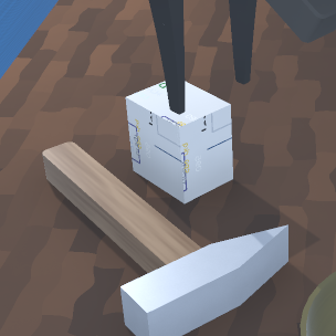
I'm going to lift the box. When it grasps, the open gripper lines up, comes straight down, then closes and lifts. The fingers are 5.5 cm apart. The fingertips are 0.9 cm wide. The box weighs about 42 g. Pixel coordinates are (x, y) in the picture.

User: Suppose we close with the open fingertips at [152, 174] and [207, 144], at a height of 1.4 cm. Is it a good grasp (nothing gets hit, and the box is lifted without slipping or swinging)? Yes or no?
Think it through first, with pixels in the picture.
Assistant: Way in: clear.
The fingers overlap it by 4.8 cm from their tips.
Width at the pads: 4.6 cm
Once gripped, the pads press on it about 5° from head-on.
Weight: about 42 g
Center of mass: [180, 138], 0.0 cm horizontally from the middle of where it's gripped
The pads can hold that.
Answer: Yes
